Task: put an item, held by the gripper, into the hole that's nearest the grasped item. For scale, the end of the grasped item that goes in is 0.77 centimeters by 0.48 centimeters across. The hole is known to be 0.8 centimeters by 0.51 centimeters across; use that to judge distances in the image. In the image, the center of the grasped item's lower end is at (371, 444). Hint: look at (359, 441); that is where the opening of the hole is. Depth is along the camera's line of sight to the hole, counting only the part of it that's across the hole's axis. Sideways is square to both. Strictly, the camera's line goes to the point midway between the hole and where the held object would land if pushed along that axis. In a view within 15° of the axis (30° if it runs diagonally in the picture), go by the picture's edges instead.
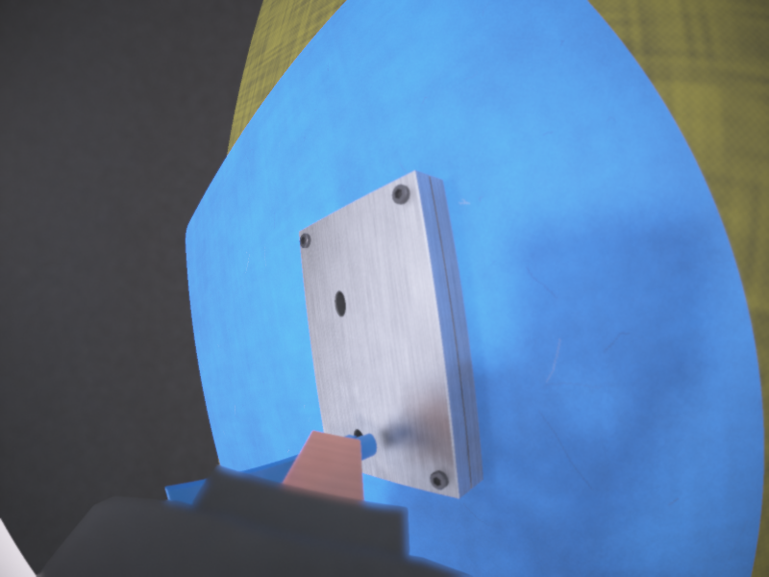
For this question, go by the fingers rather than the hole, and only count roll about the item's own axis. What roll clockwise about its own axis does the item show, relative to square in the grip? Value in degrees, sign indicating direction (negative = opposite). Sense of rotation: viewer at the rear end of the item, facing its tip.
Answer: -25.0
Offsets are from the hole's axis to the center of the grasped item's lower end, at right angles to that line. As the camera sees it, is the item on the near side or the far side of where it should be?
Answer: the near side
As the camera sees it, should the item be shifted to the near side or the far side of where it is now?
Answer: the far side
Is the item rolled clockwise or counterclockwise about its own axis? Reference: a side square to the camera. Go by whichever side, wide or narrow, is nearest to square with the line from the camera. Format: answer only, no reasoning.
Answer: clockwise
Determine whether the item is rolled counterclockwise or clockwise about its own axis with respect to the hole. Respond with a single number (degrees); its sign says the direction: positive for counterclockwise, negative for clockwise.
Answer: -2.5
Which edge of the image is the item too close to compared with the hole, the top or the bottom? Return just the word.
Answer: bottom
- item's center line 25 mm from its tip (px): (304, 470)
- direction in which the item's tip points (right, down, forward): [0.71, -0.02, 0.71]
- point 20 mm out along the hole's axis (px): (310, 459)
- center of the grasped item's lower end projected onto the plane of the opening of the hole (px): (378, 441)
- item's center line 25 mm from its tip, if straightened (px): (304, 470)
